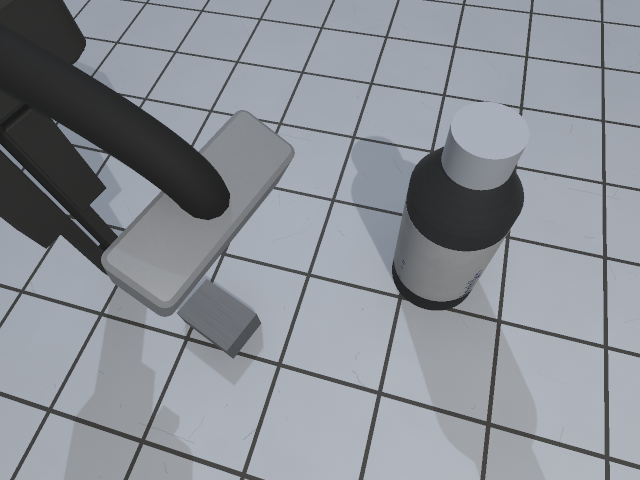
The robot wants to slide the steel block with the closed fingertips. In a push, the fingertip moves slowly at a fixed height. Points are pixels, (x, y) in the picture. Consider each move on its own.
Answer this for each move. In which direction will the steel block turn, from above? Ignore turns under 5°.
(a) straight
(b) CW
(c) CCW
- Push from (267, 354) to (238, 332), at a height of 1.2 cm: a
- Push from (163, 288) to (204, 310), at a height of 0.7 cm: a
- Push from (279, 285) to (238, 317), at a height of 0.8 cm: b
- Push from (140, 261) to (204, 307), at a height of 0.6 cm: a
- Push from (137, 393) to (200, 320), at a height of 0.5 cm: b
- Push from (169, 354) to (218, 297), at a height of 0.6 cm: b
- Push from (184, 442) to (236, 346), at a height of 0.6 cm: c
